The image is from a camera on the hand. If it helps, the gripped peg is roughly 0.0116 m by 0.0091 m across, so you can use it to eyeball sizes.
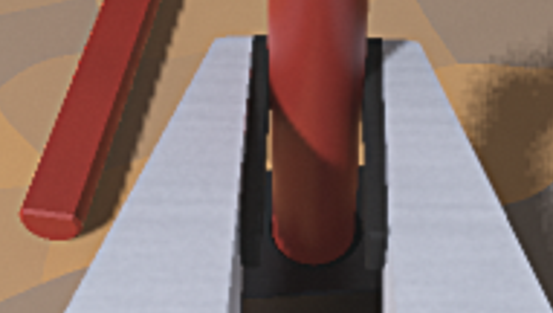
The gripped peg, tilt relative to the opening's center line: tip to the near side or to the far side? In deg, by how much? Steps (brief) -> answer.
If it were straight, the gripped peg would be seen about 33° from end-on
It's seen about 33° from end-on
Its top leans 33 - 33 = 0°
Final answer: 0°
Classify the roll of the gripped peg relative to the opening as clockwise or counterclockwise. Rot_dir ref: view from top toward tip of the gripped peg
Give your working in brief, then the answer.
Across its tip, its midline runs from [278, 231] to [348, 232]
Matched to the opening, that would run from [278, 233] to [348, 230]
So it's rolled about 4° clockwise
Final answer: clockwise
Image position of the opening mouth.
[316, 226]
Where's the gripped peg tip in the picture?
[313, 231]
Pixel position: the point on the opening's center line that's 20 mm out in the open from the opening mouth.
[318, 141]
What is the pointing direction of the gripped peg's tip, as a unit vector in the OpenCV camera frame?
[-0.03, 0.71, 0.71]
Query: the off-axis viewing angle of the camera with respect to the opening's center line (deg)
33
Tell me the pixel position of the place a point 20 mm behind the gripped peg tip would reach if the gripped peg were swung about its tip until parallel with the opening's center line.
[315, 146]
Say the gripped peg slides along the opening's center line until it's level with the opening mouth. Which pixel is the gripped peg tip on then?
[313, 232]
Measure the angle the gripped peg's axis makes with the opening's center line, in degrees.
0
